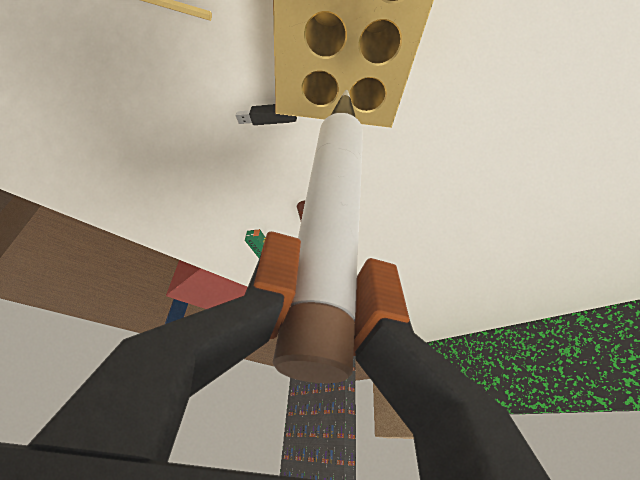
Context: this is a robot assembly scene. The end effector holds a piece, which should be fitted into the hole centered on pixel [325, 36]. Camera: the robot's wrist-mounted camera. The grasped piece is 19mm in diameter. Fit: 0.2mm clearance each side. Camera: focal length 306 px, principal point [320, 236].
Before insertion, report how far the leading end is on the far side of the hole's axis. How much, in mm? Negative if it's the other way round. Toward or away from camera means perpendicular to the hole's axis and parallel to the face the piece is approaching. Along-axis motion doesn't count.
20.5
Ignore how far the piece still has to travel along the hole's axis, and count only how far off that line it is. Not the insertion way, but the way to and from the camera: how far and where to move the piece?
20.5 mm closer to the camera
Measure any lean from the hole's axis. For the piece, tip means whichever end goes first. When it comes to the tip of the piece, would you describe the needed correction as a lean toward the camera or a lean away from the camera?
Toward
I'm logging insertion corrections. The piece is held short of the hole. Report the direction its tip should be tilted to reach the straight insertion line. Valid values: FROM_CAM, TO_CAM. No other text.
TO_CAM
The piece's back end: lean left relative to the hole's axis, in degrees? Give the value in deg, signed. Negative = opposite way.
3
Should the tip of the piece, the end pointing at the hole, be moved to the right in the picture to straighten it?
No
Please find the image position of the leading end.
[346, 91]
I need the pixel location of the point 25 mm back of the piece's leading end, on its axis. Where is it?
[343, 116]
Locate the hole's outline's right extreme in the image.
[345, 37]
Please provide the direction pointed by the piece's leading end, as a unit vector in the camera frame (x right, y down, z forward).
[0.11, -0.77, 0.63]
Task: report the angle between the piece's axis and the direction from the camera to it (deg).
26
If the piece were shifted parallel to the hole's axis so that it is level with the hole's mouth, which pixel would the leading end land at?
[346, 79]
